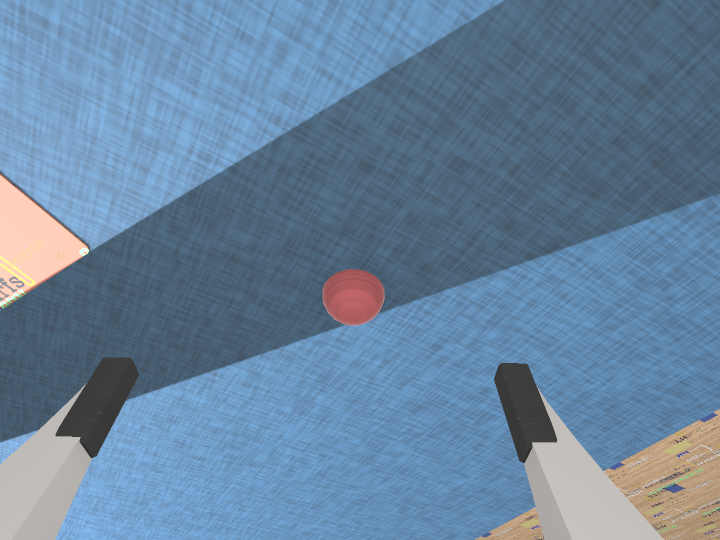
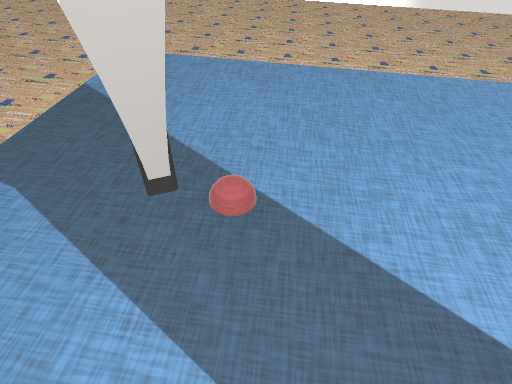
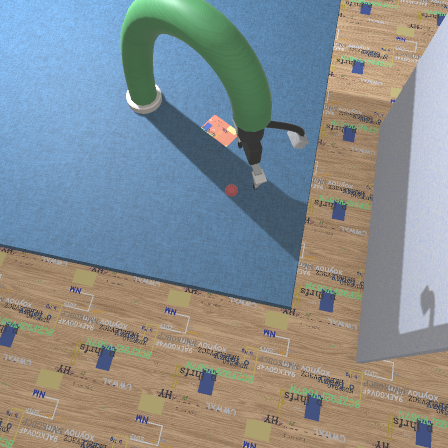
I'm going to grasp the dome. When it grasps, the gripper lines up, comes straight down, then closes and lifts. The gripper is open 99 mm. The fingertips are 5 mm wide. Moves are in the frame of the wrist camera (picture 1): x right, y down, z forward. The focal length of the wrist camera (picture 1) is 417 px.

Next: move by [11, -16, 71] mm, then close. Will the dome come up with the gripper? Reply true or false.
false

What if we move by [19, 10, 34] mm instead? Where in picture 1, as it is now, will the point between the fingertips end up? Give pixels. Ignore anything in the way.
[379, 372]
